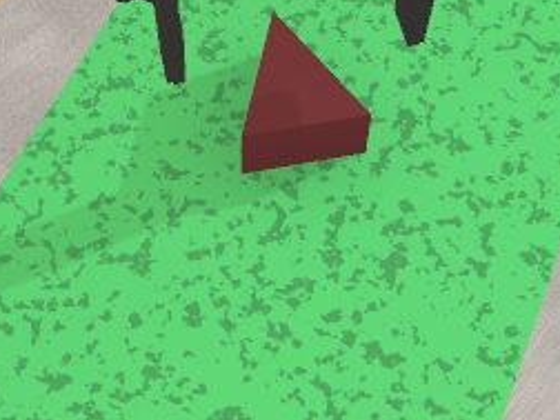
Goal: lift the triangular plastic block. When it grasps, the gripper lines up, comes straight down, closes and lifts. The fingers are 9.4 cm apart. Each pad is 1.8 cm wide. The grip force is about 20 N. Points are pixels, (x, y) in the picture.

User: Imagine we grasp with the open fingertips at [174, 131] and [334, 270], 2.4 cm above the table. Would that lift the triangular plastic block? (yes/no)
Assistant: no
